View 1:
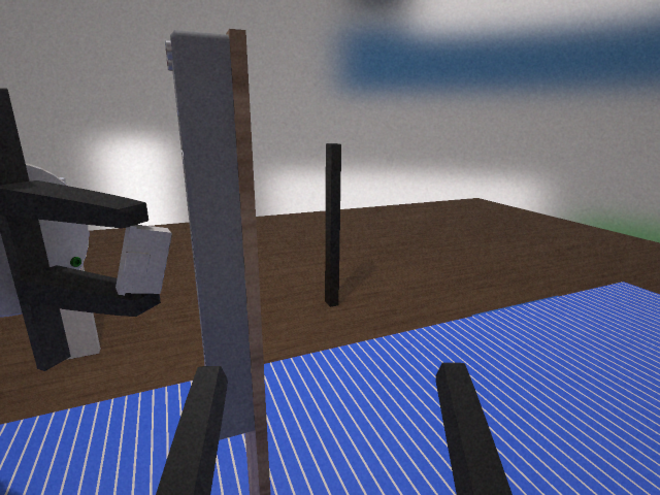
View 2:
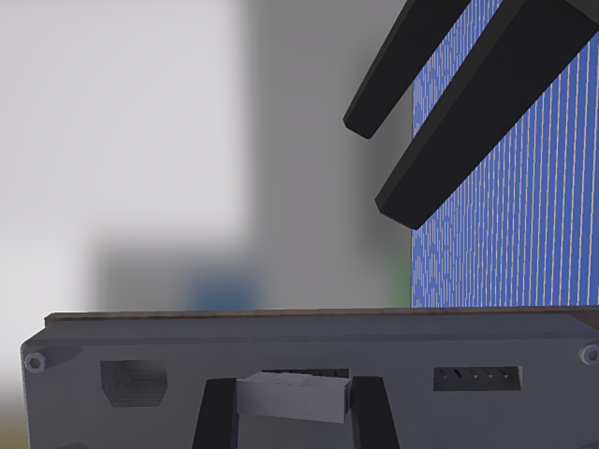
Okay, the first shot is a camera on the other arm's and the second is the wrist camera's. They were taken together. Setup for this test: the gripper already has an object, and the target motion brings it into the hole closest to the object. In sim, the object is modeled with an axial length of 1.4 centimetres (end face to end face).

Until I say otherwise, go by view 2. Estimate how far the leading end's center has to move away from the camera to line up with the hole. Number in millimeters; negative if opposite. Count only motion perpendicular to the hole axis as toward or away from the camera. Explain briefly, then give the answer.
View 2: leading end at [304, 388], hole at [306, 381]
View 1: leading end at [164, 260], hole at [193, 257]
Let g be the gap along the axis, d the offset away from view 2's camera, and s the offset to the right in view 2
s ≈ -0.6 mm
In view 2 it looks 1.7 mm out along the axis: 0.42 g + 0.91 d = 1.7
In view 1 it looks 10.6 mm out along the axis: 1.0 g + 0.01 d = 10.6
Solving: g = 10.6 mm, d = -3.0 mm
So: 3.0
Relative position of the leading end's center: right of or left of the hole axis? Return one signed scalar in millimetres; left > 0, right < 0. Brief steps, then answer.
Leading end at [304, 388], hole at [306, 381]
Gap along the axis ≈ 10.6 mm
Pushed straight in, it lands at [303, 371]
Its miss has a component of 2.2 px left
Scale that way ≈ 3.67 px/mm
Offset = 2.2 / 3.67 = 0.6 mm
So: 0.6
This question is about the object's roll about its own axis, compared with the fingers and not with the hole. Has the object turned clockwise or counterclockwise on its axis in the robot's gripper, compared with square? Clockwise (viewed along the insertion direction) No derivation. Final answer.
clockwise
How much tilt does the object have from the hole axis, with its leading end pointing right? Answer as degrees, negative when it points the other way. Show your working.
Leading end at [304, 388]
10 mm back along its center line: [293, 397]
If it were straight, that would be at [305, 407]
The difference has a component of 11.6 px left
At about 4.3 px/mm, that's 11.6 / 4.3 = 2.7 mm
Its back end leans asin(2.7 / 10) = 16° that way, so its leading end points right
So: 16
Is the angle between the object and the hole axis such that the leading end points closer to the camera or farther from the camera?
farther
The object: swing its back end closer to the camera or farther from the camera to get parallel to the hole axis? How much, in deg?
farther, 15°
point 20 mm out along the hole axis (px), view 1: [138, 263]
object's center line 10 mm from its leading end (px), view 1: [135, 258]
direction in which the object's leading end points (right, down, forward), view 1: [0.78, 0.10, 0.62]
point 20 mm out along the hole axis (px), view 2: [308, 418]
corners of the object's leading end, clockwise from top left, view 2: [259, 371], [351, 378], [351, 406], [259, 398]
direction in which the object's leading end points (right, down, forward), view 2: [0.28, 0.11, 0.95]
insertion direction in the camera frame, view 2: [0.00, -0.12, 0.99]
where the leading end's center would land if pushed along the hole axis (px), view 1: [194, 257]
